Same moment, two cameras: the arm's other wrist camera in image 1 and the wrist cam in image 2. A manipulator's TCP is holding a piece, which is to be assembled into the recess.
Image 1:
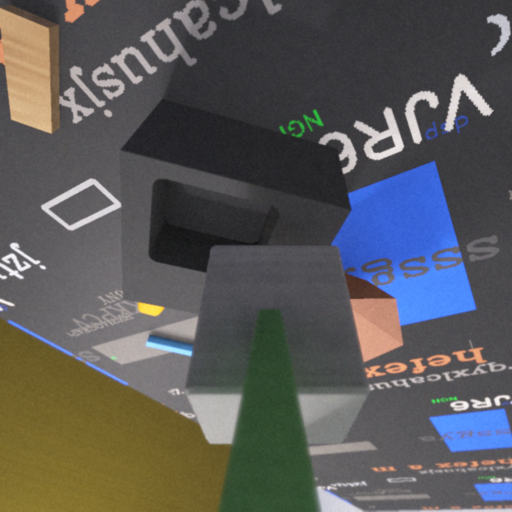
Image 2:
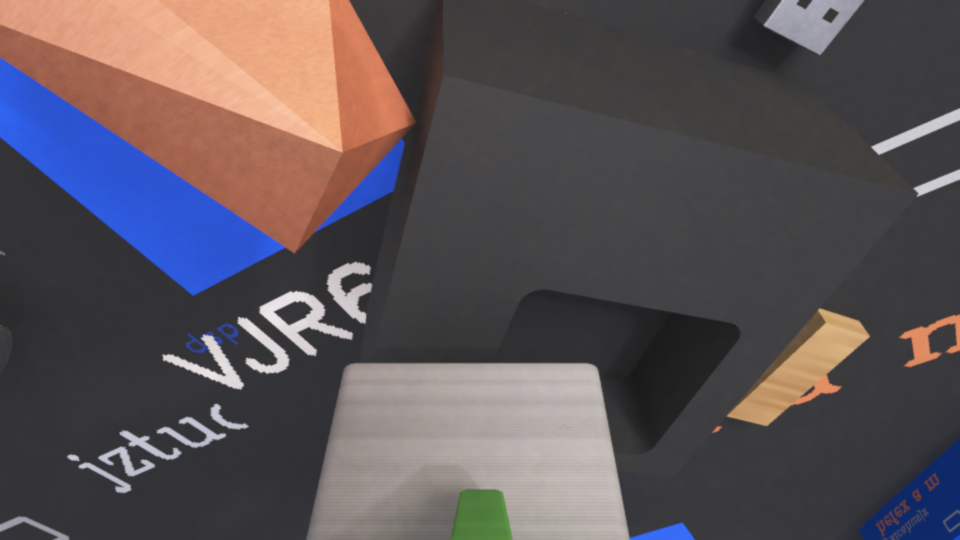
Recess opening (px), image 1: [209, 236]
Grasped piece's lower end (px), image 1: [274, 281]
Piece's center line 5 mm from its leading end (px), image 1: [274, 296]
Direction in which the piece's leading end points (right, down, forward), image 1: [0.00, -0.64, 0.77]
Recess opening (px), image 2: [595, 383]
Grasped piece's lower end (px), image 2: [472, 435]
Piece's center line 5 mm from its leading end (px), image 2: [471, 464]
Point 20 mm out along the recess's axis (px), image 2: [620, 490]
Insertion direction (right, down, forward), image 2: [-0.05, -0.65, 0.75]
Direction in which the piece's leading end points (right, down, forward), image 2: [0.00, -0.64, 0.77]
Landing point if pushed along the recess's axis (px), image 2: [469, 369]
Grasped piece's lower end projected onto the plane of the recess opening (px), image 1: [275, 249]
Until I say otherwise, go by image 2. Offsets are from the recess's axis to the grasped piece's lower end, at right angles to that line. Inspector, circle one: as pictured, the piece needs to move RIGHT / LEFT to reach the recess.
Right
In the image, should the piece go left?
No
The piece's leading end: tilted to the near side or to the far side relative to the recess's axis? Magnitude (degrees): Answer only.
Far side, 1°
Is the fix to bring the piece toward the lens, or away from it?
Away from the lens, 8.0 mm.
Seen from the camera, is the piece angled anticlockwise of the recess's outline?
Yes
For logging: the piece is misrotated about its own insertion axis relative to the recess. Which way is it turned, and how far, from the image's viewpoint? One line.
counterclockwise 16 degrees
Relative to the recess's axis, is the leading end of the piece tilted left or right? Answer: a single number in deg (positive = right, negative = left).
3
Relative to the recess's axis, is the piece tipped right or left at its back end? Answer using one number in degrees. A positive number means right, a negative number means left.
-3
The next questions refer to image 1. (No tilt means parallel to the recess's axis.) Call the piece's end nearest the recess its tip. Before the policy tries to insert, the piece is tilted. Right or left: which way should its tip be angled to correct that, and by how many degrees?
Right, 3 degrees
